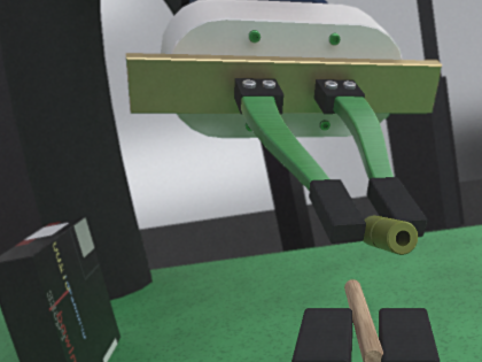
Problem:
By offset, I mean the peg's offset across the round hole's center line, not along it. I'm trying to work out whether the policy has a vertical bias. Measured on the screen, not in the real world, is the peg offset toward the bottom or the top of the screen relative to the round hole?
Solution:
Bottom
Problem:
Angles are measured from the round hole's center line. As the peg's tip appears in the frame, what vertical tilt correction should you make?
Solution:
Tip tilted down
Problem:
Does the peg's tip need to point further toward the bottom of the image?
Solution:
Yes
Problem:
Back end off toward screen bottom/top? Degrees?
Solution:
Toward screen bottom, 10.7°
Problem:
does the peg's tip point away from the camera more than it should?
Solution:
yes
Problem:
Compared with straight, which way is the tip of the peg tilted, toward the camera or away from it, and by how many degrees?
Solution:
Away from the camera, 11.0°
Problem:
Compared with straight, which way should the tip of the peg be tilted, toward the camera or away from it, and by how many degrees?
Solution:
Toward the camera, 11.0°
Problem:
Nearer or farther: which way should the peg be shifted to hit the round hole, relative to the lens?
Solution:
Farther
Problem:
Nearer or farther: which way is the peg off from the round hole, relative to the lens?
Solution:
Nearer
